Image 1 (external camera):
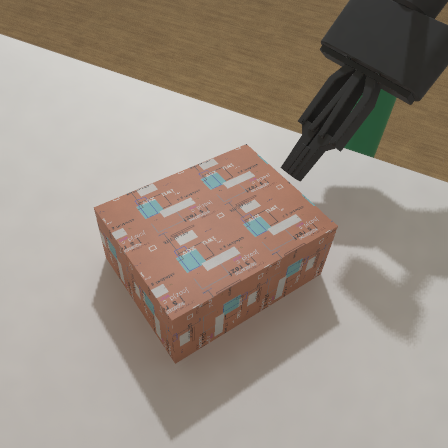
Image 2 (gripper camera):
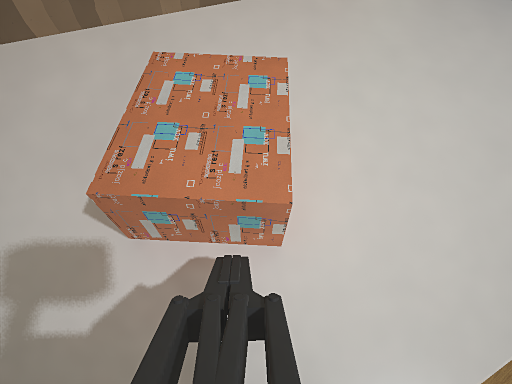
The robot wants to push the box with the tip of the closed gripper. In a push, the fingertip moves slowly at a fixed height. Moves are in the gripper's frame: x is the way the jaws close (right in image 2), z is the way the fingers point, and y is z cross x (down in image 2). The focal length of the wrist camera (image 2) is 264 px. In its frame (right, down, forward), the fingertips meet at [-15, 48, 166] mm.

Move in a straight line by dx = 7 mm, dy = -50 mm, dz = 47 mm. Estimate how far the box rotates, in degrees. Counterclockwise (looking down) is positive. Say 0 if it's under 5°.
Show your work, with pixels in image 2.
The push goes from [232, 268] to [243, 180].
In image 2, it goes mostly up.
The center of mass is at [213, 142]. Projected to the push's height, it's at [212, 138].
The push's line passes right of the center of mass.
Pushing up, right of the center of mass, turns it counterclockwise.
Answer: 10
